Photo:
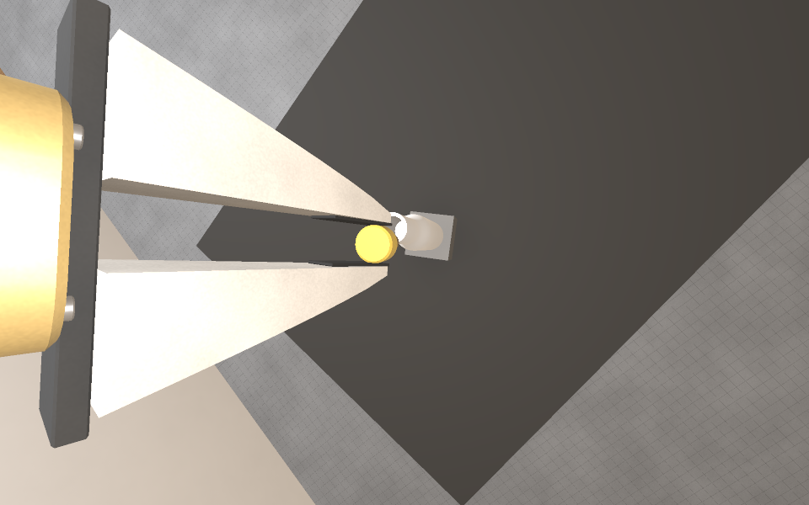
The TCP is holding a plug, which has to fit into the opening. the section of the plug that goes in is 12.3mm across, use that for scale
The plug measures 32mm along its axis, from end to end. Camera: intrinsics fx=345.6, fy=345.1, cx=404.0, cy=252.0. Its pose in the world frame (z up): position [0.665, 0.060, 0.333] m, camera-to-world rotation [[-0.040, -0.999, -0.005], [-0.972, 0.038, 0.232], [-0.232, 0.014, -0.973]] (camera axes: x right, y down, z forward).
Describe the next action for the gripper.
Swing the plug's rear end 2.1° up in the image, pivoting on its tip. Shift the plug 7.8 mm up in the image. Then push it straight in.
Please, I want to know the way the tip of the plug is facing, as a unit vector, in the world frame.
[0.04, 0.03, -1.00]
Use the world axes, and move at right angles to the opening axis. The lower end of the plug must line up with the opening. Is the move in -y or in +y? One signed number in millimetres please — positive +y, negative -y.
-1.0
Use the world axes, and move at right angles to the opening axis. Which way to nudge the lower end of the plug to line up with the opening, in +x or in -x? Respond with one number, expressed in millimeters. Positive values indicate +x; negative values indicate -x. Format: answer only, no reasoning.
7.7
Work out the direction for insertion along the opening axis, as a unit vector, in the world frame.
[0.00, 0.00, -1.00]
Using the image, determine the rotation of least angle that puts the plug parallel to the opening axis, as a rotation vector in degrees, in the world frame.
[-1, 2, 0]
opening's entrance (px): (391, 228)
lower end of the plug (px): (390, 242)
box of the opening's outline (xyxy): [380, 215, 403, 240]
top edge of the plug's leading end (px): (391, 233)
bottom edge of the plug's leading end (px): (389, 251)
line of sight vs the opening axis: 15.8°
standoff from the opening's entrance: 0.4 mm
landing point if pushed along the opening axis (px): (390, 242)
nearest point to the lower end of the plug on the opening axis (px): (391, 227)
